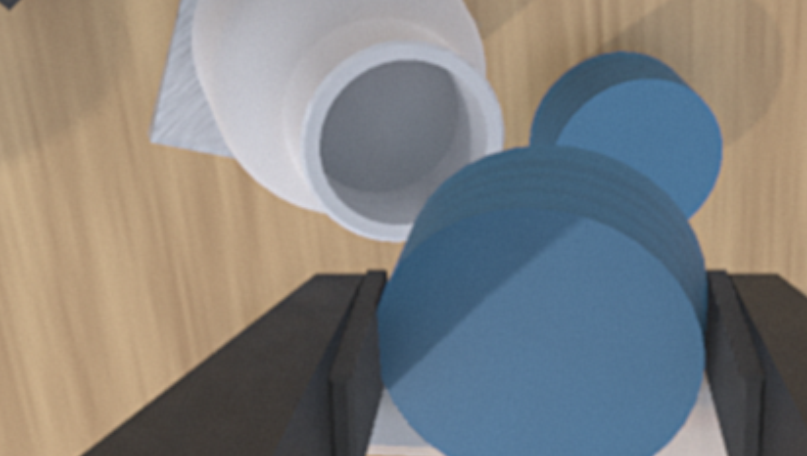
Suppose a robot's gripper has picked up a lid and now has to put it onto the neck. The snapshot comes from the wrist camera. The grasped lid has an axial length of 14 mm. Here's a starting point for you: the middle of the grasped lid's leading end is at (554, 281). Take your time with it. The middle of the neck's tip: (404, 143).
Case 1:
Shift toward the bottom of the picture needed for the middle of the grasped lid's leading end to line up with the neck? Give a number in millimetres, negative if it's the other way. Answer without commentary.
-6.3
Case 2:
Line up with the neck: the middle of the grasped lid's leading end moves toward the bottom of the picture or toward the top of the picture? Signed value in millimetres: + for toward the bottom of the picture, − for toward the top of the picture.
-6.3
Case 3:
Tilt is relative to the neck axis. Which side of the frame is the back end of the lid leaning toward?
Left
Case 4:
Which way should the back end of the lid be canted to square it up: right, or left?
It should be canted right.
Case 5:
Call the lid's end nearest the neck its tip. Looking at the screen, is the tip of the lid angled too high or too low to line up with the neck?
Too high
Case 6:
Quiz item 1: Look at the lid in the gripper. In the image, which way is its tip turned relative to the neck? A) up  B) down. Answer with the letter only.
A
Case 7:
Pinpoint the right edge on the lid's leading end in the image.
(706, 298)
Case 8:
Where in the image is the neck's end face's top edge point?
(401, 45)
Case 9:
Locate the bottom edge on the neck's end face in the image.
(408, 238)
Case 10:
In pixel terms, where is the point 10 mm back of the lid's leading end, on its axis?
(542, 333)
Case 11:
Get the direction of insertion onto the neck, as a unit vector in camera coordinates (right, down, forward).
[-0.31, -0.30, 0.90]
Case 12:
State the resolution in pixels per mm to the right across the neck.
8.1
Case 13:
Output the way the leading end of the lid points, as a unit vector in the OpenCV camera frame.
[0.12, -0.46, 0.88]
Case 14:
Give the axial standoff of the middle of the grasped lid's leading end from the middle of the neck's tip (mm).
33.5 mm
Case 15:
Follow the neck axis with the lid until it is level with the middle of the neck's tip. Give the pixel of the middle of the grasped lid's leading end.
(468, 187)
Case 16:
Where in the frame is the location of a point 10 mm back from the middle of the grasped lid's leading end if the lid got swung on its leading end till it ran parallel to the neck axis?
(587, 317)
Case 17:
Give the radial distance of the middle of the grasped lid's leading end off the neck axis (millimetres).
10.1 mm
